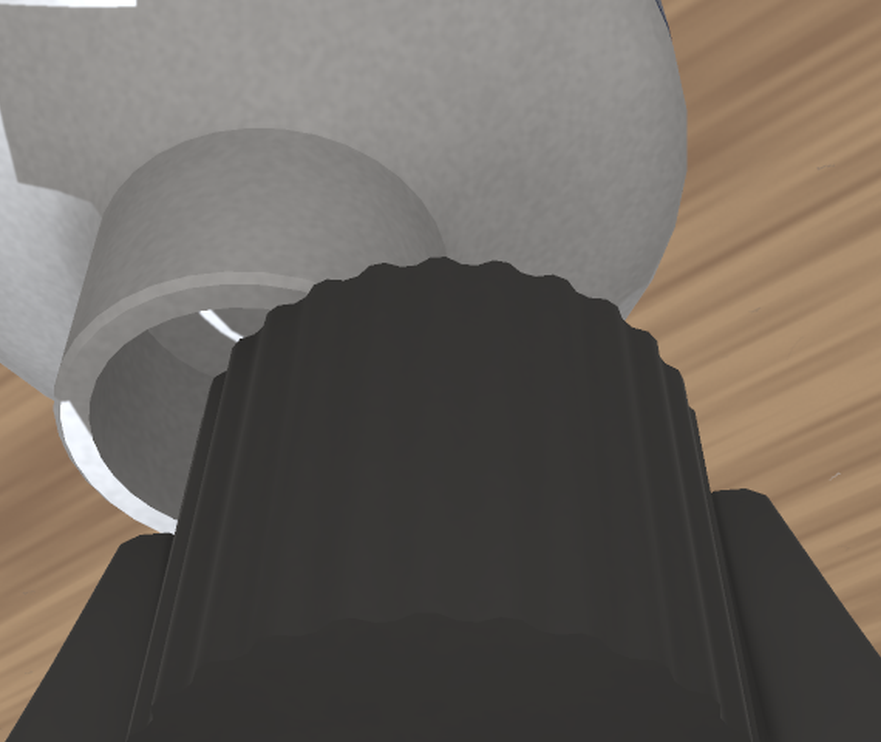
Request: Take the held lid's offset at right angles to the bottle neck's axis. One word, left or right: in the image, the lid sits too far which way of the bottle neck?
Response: right
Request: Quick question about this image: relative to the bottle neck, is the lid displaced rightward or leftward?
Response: It's displaced rightward.
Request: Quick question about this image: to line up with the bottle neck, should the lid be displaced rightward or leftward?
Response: It should be displaced leftward.
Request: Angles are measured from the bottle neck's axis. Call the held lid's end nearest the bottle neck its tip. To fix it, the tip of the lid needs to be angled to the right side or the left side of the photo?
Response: It needs to be angled to the left side.
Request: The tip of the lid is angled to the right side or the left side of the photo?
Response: It is angled to the right side.
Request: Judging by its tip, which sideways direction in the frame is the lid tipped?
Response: Right
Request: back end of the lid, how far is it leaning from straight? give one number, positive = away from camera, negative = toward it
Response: -3°
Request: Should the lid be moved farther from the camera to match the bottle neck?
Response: No
